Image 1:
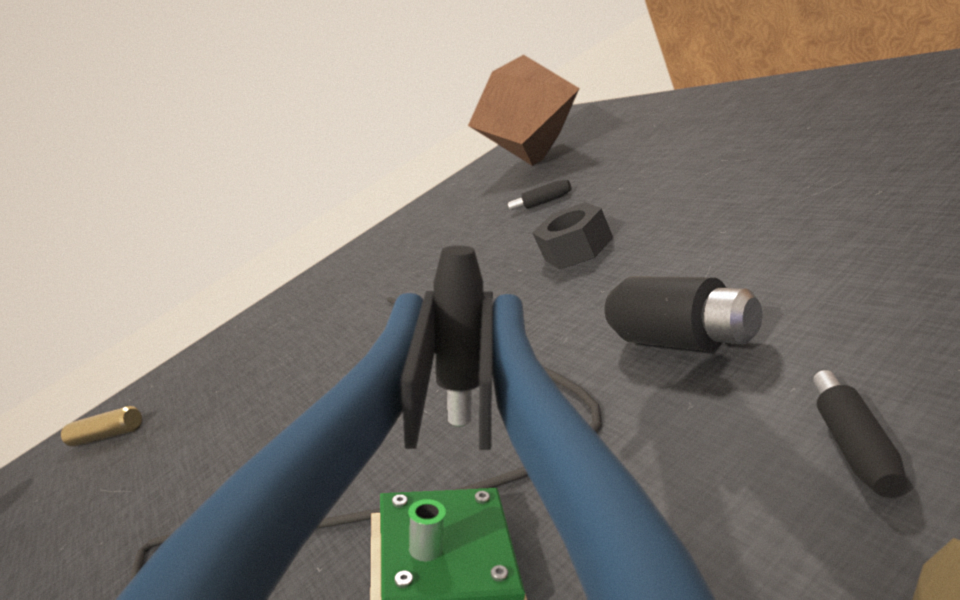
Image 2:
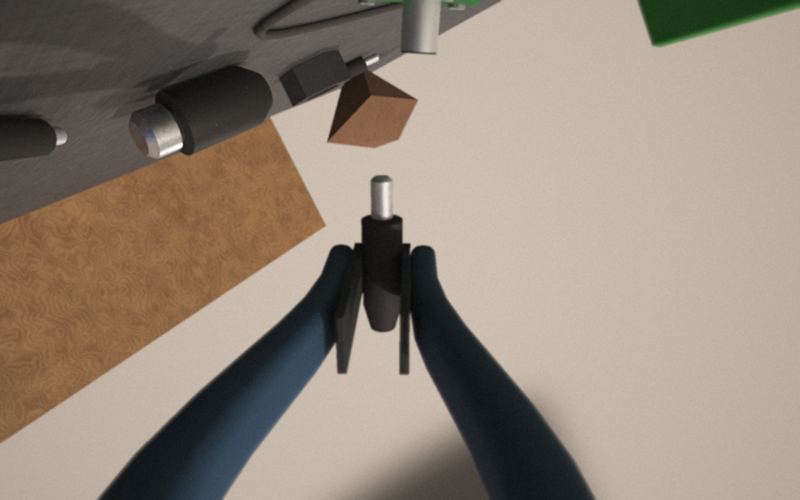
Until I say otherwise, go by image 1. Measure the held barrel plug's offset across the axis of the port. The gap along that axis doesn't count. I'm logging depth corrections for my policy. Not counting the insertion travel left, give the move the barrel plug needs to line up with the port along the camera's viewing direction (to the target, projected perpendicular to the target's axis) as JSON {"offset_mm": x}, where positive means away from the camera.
{"offset_mm": 4}
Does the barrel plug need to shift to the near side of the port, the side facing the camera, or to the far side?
far
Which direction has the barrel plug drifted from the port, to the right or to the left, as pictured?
It has drifted to the right.
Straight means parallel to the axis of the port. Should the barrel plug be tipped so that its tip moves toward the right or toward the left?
Its tip should move toward the left.
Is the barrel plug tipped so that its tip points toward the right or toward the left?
Its tip points toward the right.
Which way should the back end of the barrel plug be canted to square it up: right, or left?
It should be canted right.
